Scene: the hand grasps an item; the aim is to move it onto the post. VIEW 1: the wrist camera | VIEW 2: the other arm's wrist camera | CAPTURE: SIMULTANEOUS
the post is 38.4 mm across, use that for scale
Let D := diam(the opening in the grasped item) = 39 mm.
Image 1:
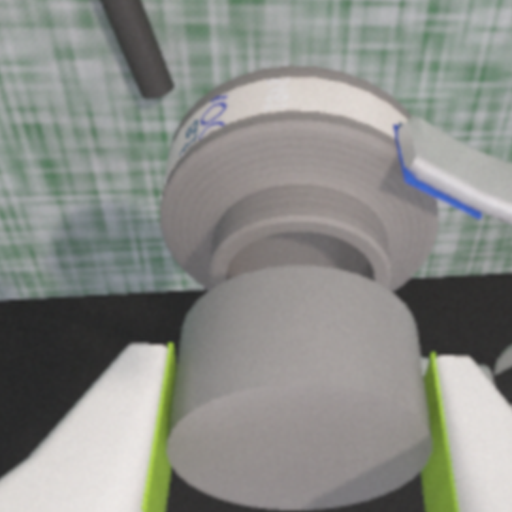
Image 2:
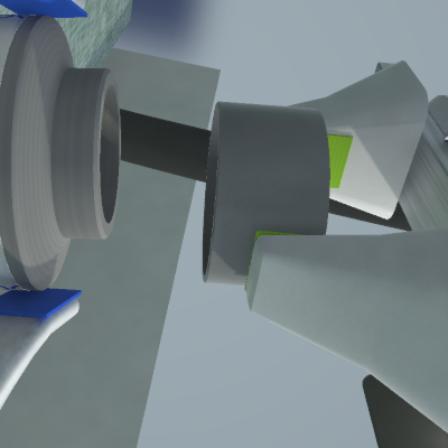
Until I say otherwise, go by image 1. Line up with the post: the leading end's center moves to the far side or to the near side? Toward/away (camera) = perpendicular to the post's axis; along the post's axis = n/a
far side
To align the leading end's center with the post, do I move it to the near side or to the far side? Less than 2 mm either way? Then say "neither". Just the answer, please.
far side
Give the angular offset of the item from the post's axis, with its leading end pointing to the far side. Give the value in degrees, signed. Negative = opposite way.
4
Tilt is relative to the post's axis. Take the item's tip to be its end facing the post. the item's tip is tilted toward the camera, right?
no
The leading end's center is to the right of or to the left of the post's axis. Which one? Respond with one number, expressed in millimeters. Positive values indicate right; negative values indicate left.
-0.1
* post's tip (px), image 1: (301, 282)
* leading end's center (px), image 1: (300, 345)
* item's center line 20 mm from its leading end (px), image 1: (301, 443)
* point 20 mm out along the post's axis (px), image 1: (300, 362)
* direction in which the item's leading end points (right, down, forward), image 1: [-0.04, -0.79, 0.61]
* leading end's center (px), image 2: (209, 191)
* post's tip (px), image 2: (110, 153)
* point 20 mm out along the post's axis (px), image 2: (199, 155)
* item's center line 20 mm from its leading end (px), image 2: (296, 198)
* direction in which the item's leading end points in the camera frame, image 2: [-1.00, -0.08, 0.04]
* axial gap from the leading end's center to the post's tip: 22.6 mm
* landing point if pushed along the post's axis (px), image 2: (113, 188)
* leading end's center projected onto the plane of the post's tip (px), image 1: (300, 250)
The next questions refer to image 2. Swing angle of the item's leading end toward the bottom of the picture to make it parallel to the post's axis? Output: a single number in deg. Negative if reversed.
3
